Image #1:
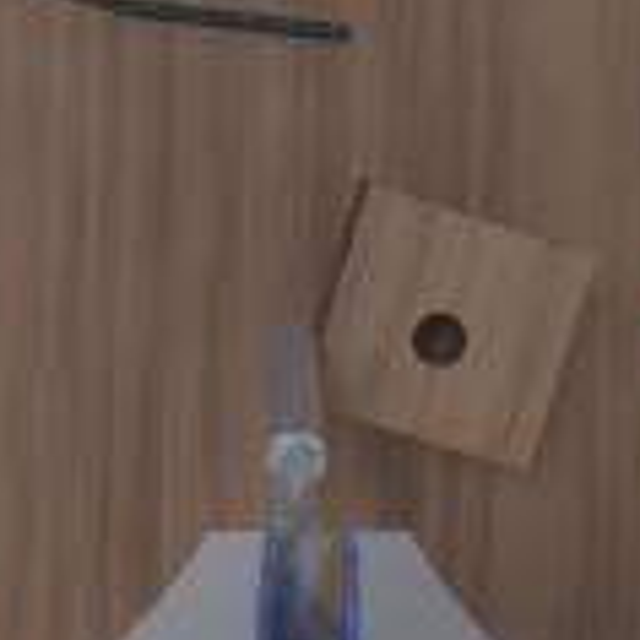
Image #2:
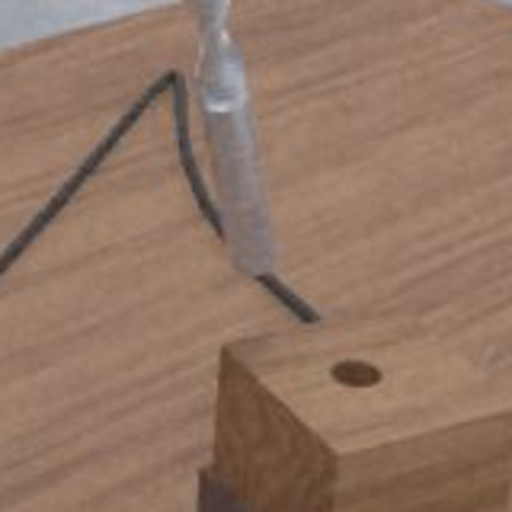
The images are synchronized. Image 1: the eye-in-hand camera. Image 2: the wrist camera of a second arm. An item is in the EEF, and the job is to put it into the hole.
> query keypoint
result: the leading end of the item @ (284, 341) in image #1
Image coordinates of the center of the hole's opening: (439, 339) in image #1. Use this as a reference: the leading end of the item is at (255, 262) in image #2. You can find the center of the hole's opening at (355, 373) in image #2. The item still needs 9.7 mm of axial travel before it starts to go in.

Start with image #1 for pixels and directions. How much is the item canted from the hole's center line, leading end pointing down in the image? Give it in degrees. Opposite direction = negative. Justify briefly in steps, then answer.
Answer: Leading end at (284, 341)
50 mm back along its center line: (300, 545)
If it were straight, that would be at (274, 372)
The difference has a component of 178.0 px down in the image
At about 9.95 px/mm, that's 178.0 / 9.95 = 17.9 mm
Its rear end leans asin(17.9 / 50) = 21° that way, so its leading end points up in the image
So: -21
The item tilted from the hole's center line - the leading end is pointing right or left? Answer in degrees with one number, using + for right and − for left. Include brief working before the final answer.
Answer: Leading end at (284, 341)
50 mm back along its center line: (300, 545)
If it were straight, that would be at (274, 372)
The difference has a component of 25.3 px right
At about 10.03 px/mm, that's 25.3 / 10.03 = 2.5 mm
Its rear end leans asin(2.5 / 50) = 3° that way, so its leading end points left
So: -3
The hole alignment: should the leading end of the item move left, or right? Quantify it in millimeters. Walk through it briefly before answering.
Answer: Leading end at (284, 341), hole at (439, 339)
Gap along the axis ≈ 9.7 mm
Pushed straight in, it lands at (286, 336)
Its miss has a component of 153.0 px left
Scale that way ≈ 7.19 px/mm
Offset = 153.0 / 7.19 = 21.3 mm
So: Right, 21.3 mm
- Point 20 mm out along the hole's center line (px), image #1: (452, 349)
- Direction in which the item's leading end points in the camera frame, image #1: [-0.08, -0.41, 0.91]
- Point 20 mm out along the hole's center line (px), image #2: (369, 251)
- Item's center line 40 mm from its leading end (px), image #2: (214, 52)
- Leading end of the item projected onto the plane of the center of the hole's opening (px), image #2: (250, 318)
